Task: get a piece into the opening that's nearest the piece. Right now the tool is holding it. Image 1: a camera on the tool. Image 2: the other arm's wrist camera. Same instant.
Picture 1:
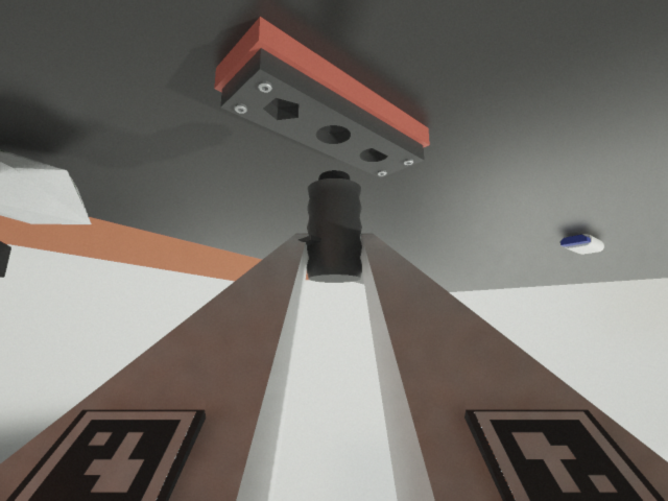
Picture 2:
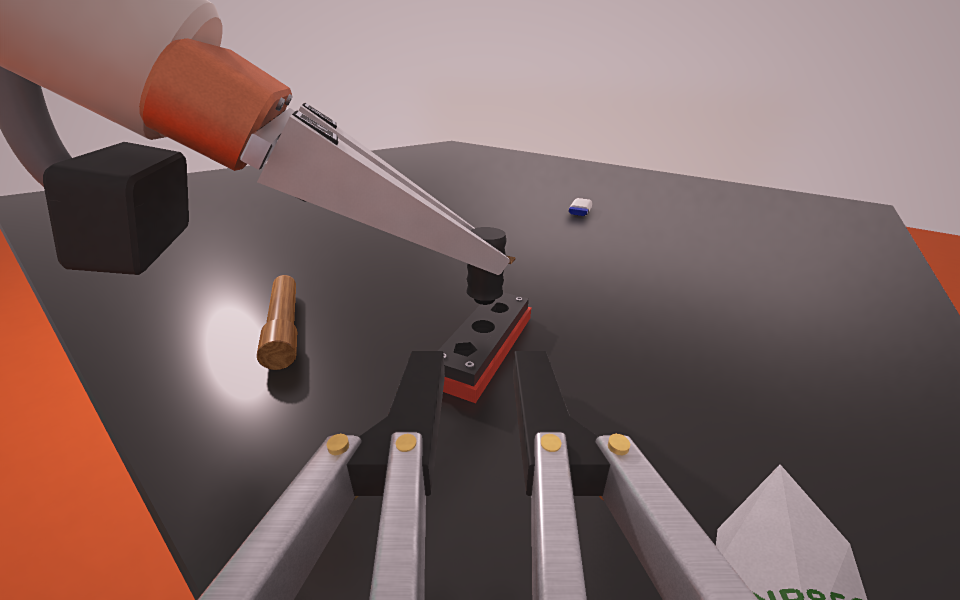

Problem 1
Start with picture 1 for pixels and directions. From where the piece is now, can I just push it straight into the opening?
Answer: Yes. It's lined up and straight, so guide it straight in.
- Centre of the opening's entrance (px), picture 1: (333, 135)
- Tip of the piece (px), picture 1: (334, 176)
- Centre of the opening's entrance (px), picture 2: (483, 326)
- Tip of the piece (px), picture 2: (484, 299)
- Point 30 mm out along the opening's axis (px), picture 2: (485, 284)
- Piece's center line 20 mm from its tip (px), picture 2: (485, 270)
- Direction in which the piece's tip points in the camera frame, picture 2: [-0.03, 0.88, 0.47]
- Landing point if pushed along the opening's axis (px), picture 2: (483, 326)
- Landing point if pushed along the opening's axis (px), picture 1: (334, 135)
